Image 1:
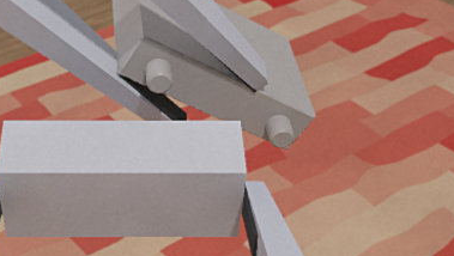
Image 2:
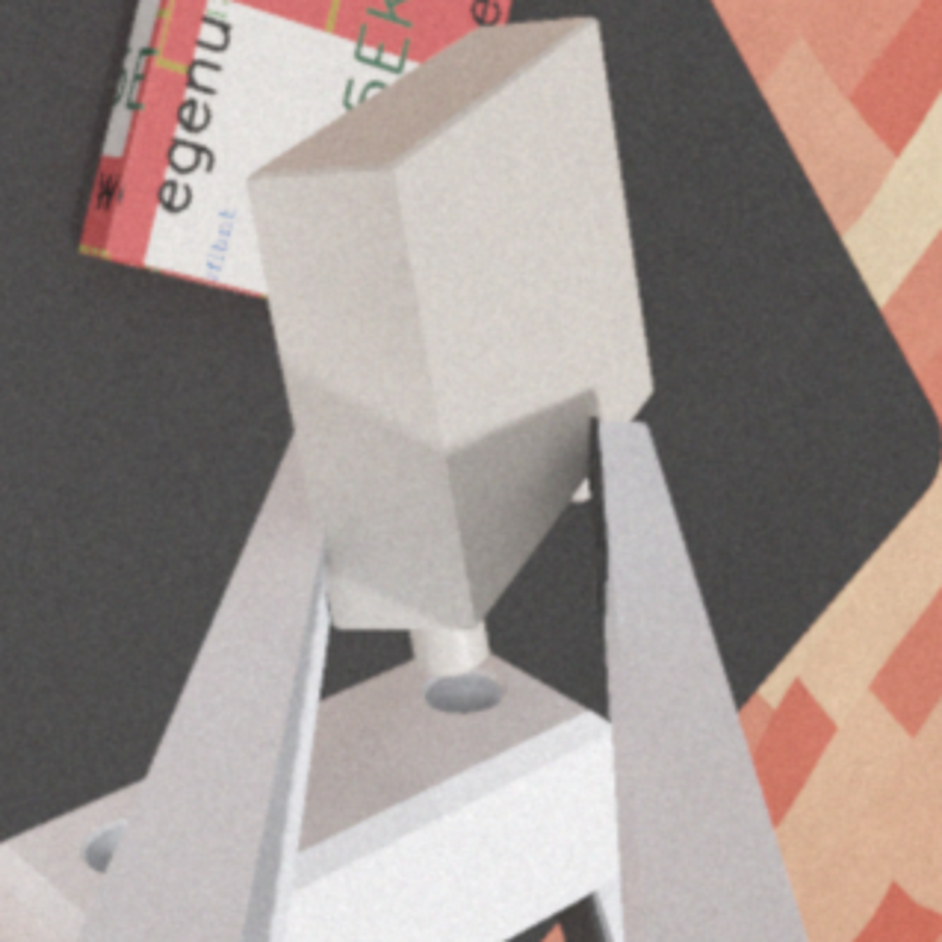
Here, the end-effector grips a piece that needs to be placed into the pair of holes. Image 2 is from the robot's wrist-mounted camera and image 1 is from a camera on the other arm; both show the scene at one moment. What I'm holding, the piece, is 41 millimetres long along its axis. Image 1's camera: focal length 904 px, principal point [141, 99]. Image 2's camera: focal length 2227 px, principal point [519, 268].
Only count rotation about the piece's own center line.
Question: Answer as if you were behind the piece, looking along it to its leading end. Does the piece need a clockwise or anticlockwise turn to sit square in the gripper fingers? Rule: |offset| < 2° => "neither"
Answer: anticlockwise
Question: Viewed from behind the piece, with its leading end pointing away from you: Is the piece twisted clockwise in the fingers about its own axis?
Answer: yes
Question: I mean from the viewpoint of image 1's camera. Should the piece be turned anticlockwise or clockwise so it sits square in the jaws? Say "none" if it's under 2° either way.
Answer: clockwise
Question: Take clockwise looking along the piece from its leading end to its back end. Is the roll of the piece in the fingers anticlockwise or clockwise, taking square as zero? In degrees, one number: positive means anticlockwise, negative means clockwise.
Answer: +19
